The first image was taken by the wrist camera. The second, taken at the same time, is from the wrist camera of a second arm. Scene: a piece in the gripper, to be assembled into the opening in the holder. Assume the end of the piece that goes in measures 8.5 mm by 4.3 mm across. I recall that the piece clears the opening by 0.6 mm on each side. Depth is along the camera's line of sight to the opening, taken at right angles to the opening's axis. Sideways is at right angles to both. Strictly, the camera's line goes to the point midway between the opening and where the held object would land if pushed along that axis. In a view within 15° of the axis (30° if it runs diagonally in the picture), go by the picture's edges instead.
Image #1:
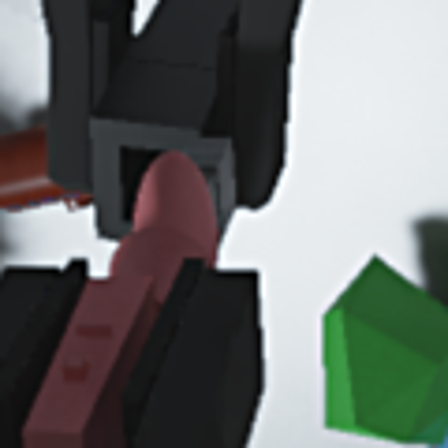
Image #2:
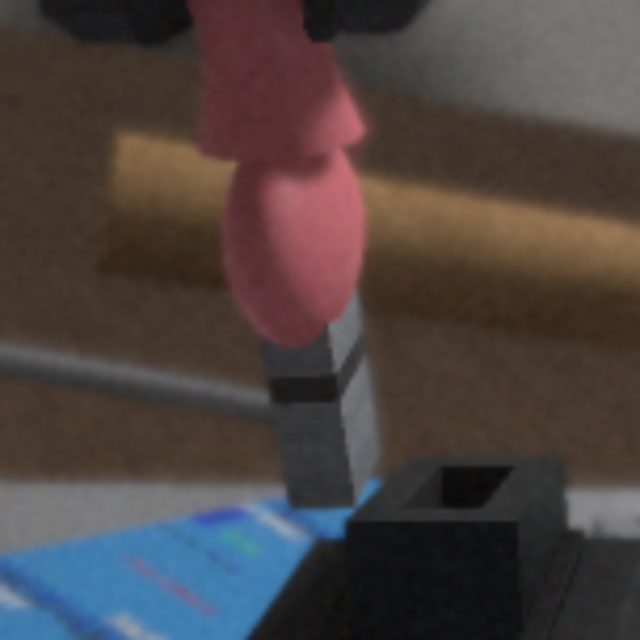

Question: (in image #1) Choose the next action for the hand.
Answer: Swing the piece's rear end 8° away from the viewer, pivoting on its leading end. Twist it 6° clockwise, as seen from its rear end. Shift the piece 0.59 cm to the left and 0.58 cm away from the viewer. Then slide it straight in.
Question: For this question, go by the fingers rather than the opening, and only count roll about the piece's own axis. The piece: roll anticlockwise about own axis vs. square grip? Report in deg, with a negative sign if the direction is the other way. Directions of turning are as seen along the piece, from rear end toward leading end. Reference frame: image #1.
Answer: 0
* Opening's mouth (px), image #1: [146, 186]
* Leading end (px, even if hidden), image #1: [214, 173]
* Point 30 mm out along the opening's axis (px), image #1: [61, 370]
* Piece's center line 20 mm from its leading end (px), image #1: [172, 262]
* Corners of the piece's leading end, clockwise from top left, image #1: [191, 137], [231, 138], [236, 208], [197, 208]
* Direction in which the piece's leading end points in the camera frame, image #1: [-0.01, -0.37, 0.93]
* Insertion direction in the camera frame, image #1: [0.03, -0.51, 0.86]
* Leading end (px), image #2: [336, 483]
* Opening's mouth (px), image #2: [461, 486]
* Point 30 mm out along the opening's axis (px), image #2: [433, 52]
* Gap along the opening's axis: 0.13 cm
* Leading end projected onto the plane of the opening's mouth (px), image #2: [338, 501]
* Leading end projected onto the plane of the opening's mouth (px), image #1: [216, 166]
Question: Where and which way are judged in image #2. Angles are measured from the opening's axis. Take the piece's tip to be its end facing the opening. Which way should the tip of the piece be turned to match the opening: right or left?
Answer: Left
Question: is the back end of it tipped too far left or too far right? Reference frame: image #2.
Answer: left
